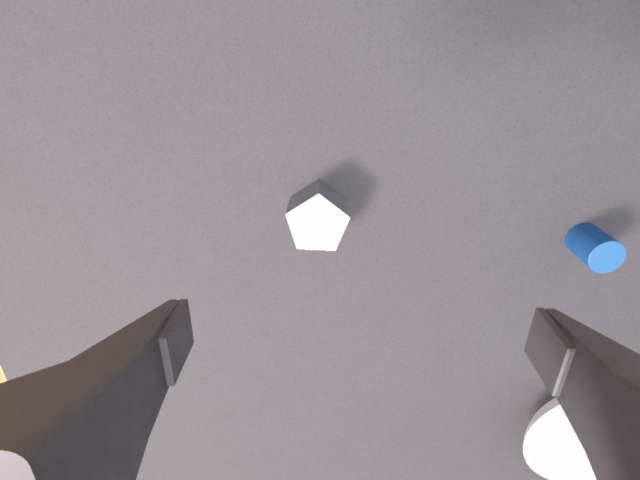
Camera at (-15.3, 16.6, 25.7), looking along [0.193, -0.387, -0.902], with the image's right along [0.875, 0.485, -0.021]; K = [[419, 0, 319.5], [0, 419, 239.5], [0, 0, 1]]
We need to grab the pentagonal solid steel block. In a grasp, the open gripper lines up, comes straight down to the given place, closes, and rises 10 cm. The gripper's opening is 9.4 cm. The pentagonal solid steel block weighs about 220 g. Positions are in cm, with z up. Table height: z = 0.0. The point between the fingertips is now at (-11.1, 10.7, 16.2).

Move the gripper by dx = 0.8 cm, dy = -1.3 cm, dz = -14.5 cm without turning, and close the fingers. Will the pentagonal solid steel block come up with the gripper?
Yes
